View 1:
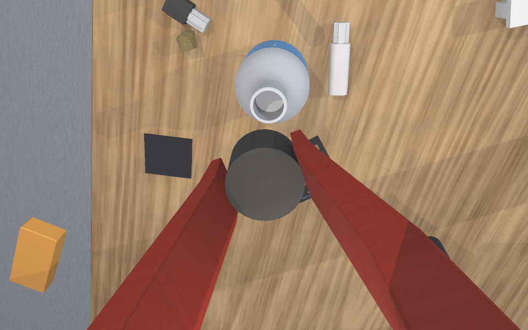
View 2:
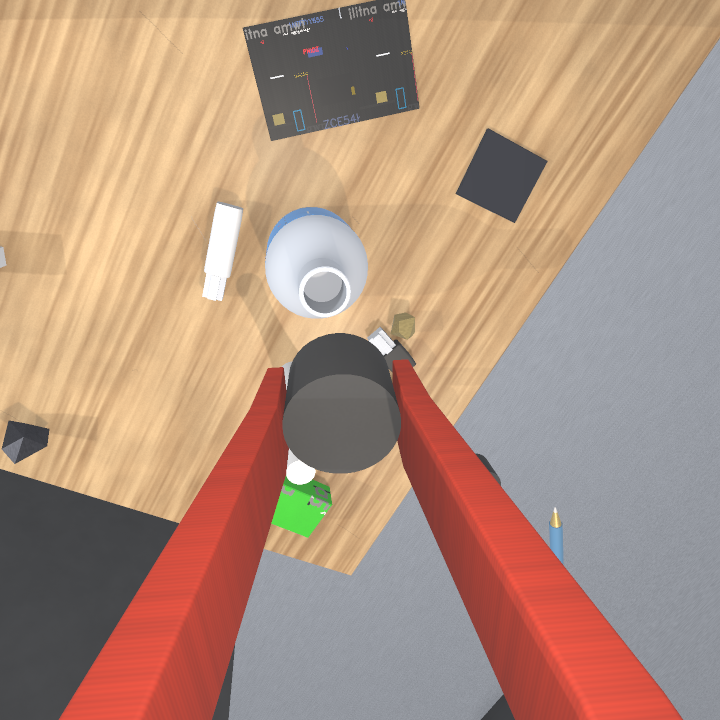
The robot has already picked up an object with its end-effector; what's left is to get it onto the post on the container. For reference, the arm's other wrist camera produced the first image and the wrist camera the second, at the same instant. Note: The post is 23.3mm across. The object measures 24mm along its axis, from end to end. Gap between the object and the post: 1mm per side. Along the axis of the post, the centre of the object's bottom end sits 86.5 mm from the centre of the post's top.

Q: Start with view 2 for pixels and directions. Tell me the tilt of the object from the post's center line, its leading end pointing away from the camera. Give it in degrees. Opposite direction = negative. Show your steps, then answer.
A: Leading end at (339, 378)
20 mm back along its center line: (341, 418)
If it were straight, that would be at (348, 413)
The difference has a component of 2.1 px away from the camera
At about 3.56 px/mm, that's 2.1 / 3.56 = 0.6 mm
Its tail end leans asin(0.6 / 20) = 2° that way, so its leading end points towards the camera
So: -2
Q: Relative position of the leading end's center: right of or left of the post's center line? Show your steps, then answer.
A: Leading end at (339, 378), post at (325, 292)
Gap along the axis ≈ 86.5 mm
Pushed straight on, it lands at (316, 295)
Its miss has a component of 8.7 px left
Scale that way ≈ 2.26 px/mm
Offset = 8.7 / 2.26 = 3.8 mm
So: left
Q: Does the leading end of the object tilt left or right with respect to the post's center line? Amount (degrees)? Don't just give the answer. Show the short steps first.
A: Leading end at (339, 378)
20 mm back along its center line: (341, 418)
If it were straight, that would be at (348, 413)
The difference has a component of 7.9 px left
At about 4.12 px/mm, that's 7.9 / 4.12 = 1.9 mm
Its tail end leans asin(1.9 / 20) = 5° that way, so its leading end points right
So: right, 5 degrees
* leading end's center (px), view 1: (264, 162)
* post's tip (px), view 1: (268, 105)
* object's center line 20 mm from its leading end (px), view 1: (264, 181)
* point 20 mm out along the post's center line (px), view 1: (266, 116)
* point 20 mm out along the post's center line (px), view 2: (329, 305)
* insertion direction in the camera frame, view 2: [-0.15, -0.39, 0.91]
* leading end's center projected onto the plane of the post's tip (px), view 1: (273, 102)
